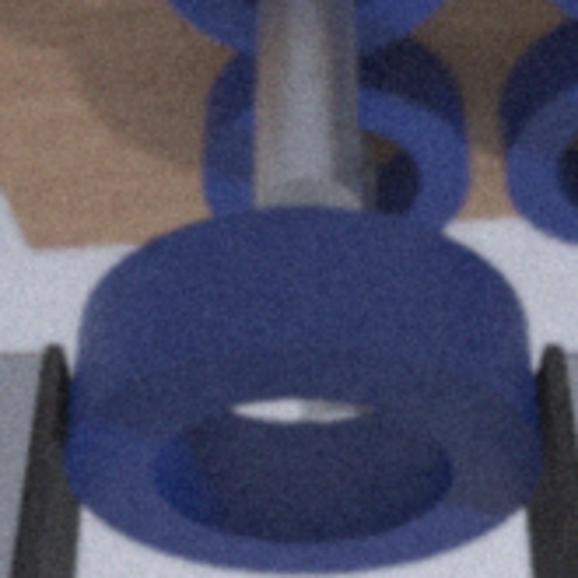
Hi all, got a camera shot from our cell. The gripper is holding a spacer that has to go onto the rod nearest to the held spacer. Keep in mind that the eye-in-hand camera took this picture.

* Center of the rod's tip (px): (307, 213)
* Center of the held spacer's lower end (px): (303, 348)
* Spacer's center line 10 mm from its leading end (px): (303, 475)
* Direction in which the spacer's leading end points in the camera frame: [0.00, -0.86, 0.50]
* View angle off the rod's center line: 50 degrees
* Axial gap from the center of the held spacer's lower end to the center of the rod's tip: 16.0 mm
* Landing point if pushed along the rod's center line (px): (302, 172)
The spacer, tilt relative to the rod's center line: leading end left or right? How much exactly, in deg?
0 degrees
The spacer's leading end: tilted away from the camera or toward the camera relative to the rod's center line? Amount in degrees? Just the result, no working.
0 degrees
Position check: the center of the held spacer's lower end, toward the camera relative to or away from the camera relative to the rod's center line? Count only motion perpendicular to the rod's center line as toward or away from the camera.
Toward
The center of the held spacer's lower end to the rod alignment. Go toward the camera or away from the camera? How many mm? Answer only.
4.8 mm away
